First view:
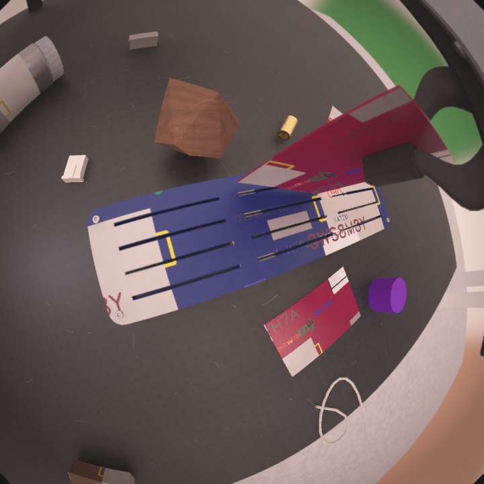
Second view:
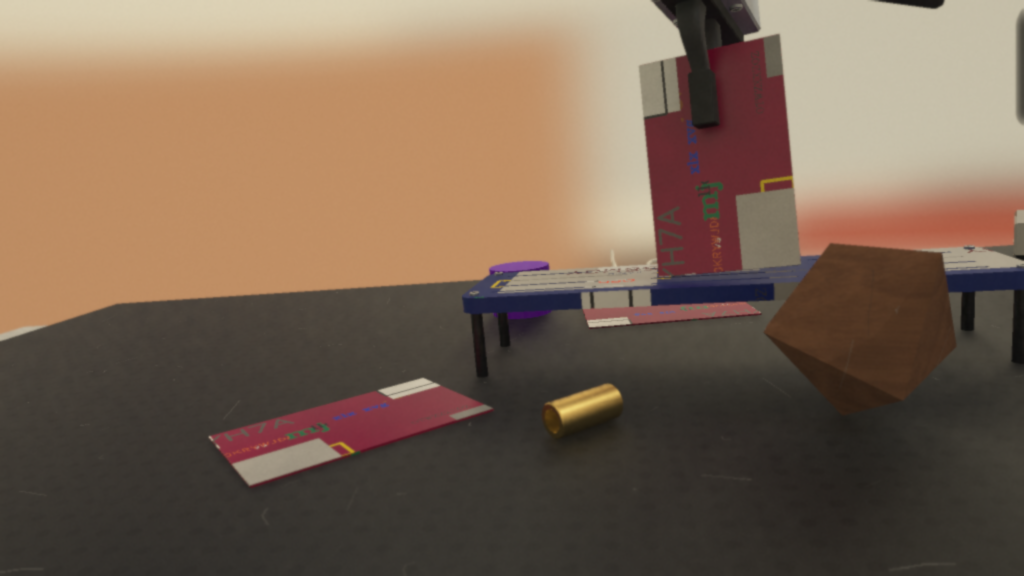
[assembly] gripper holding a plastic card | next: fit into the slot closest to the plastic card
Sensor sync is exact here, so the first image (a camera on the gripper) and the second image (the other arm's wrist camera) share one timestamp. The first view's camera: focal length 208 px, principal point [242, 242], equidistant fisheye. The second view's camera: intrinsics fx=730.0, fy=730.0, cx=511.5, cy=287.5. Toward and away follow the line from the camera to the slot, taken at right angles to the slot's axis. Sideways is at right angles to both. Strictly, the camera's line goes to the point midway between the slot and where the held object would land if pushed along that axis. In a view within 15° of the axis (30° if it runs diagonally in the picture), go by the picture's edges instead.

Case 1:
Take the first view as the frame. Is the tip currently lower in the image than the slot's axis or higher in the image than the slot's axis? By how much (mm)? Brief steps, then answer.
Tip at [282, 187], slot at [281, 186]
Gap along the axis ≈ 3.0 mm
Pushed straight in, it lands at [279, 189]
Its miss has a component of 1.3 px toward the bottom of the picture
Scale that way ≈ 1.72 px/mm
Offset = 1.3 / 1.72 = 0.8 mm
=> 0.8 mm lower
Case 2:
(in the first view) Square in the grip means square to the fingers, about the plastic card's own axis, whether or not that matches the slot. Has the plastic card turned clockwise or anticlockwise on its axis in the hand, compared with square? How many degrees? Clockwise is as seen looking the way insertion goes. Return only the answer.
0 degrees
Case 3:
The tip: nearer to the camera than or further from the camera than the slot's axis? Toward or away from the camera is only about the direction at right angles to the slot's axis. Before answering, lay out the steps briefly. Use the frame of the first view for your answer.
The first view: tip at [282, 187], slot at [281, 186]
The second view: tip at [726, 271], slot at [722, 280]
Let g be the gap along the axis, d the offset away from the first view's camera, and s the offset downward in the first view
s ≈ 0.8 mm
In the first view it looks 0.0 mm out along the axis: 0.6 g + 0.8 d = 0.0
In the second view it looks 3.3 mm out along the axis: 0.98 g - 0.09 d + 0.17 s = 3.3
Solving: g = 3.0 mm, d = -2.3 mm
=> Nearer
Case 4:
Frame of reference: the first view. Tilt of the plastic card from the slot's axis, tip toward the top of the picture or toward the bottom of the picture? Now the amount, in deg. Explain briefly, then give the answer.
Tip at [282, 187]
50 mm back along its center line: [352, 161]
If it were straight, that would be at [341, 141]
The difference has a component of 22.1 px toward the bottom of the picture
At about 2.64 px/mm, that's 22.1 / 2.64 = 8.4 mm
Its tail end leans asin(8.4 / 50) = 10° that way, so its tip points toward the top of the picture
=> 10 degrees up
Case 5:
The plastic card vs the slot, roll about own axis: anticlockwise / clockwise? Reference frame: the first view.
Clockwise
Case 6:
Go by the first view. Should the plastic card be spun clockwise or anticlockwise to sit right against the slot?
anticlockwise
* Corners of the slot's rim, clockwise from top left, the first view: [240, 192], [313, 180], [314, 182], [240, 195]
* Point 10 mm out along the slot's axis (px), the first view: [289, 179]
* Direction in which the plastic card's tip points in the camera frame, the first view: [-0.38, 0.00, 0.92]
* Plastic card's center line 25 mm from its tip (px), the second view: [720, 207]
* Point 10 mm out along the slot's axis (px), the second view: [721, 254]
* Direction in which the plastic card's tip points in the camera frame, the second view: [0.10, 1.00, 0.01]
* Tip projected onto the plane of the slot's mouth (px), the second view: [727, 279]
